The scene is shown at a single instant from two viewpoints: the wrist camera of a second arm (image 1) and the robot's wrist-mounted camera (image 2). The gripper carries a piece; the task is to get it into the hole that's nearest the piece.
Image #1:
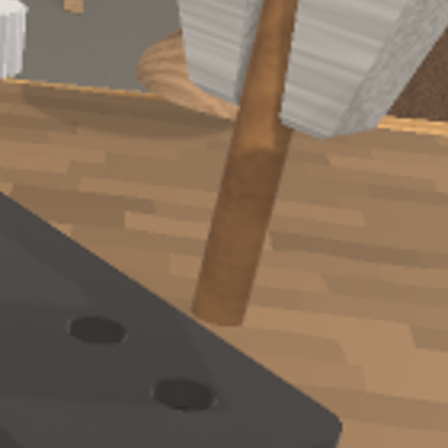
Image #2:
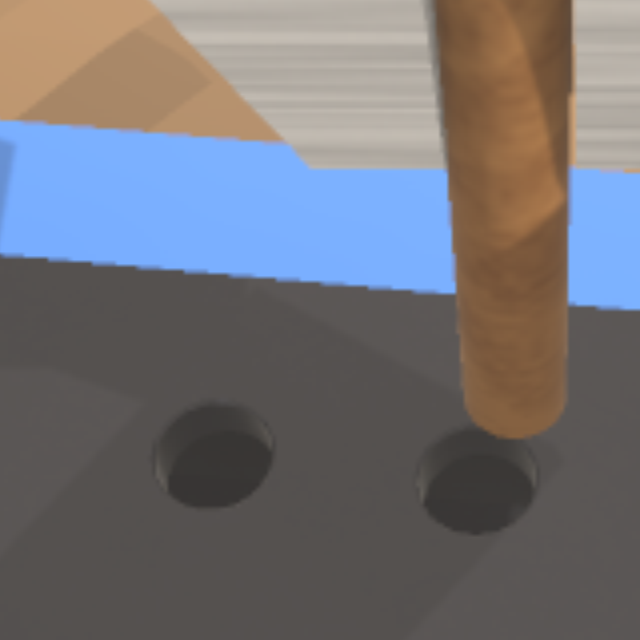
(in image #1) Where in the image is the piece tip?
(217, 314)
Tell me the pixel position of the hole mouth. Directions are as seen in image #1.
(184, 392)
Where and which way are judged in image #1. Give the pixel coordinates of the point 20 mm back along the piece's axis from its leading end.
(257, 151)
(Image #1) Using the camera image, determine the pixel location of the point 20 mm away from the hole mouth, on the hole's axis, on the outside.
(210, 246)
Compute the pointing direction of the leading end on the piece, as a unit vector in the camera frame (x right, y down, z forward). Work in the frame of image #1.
[-0.16, 0.85, 0.50]
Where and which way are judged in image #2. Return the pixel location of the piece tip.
(515, 393)
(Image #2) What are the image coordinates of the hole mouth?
(477, 478)
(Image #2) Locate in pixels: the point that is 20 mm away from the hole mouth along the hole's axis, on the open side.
(458, 330)
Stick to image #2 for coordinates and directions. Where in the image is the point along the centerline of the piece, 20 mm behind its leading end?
(509, 195)
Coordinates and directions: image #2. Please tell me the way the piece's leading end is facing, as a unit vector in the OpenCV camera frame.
[-0.01, 0.46, 0.89]
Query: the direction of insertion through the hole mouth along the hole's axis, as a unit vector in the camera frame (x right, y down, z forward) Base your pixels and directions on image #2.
[0.01, 0.41, 0.91]
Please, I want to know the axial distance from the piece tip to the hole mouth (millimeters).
12.6
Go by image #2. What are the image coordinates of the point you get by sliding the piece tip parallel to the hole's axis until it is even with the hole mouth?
(521, 481)
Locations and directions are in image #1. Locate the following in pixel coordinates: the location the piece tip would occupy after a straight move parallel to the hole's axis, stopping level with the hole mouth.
(200, 404)
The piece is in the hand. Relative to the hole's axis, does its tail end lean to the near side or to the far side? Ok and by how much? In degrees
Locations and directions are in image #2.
3° to the far side
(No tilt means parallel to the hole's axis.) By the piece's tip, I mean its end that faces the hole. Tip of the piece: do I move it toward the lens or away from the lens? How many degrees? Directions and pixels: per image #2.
Away from the lens, 3°
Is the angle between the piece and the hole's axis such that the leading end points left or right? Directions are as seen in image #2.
Left
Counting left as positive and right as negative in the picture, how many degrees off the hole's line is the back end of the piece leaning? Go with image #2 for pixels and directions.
-2°
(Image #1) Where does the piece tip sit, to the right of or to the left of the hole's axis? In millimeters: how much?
2.3 mm right
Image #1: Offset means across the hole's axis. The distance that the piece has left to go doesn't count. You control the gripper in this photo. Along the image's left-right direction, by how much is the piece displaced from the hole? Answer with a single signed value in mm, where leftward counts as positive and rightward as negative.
-2.3 mm
